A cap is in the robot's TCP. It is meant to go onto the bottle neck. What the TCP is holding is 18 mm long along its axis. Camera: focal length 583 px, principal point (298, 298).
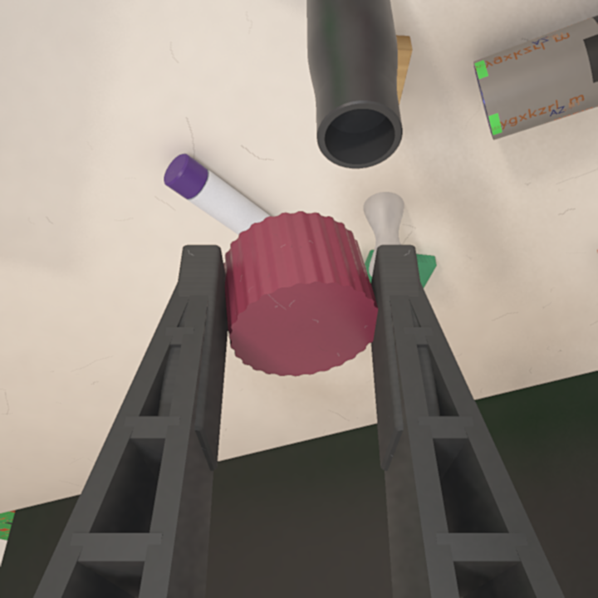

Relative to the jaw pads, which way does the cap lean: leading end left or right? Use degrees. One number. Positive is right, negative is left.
-8
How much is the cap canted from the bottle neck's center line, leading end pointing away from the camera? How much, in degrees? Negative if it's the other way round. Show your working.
If it were straight, the cap would be seen about 52° from end-on
It's seen about 46° from end-on
Its tail end leans 52 - 46 = 6° toward the camera, so its leading end points away from the camera
Answer: 6
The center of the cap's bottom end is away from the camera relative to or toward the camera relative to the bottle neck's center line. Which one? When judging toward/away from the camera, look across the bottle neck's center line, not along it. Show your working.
Leading end at (292, 264), bottle neck at (359, 137)
Gap along the axis ≈ 45.7 mm
Pushed straight on, it lands at (293, 120)
Its miss has a component of 21.0 px toward the camera
Scale that way ≈ 3.14 px/mm
Offset = 21.0 / 3.14 = 6.7 mm
Answer: toward
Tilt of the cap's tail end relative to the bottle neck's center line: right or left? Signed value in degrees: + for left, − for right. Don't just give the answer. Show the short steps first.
Leading end at (292, 264)
10 mm back along its center line: (299, 300)
If it were straight, that would be at (291, 304)
The difference has a component of 7.8 px right
At about 5.06 px/mm, that's 7.8 / 5.06 = 1.5 mm
Its tail end leans asin(1.5 / 10) = 9° that way, so its leading end points left
Answer: -9
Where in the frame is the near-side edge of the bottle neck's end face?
(360, 103)
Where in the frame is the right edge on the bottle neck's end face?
(401, 135)
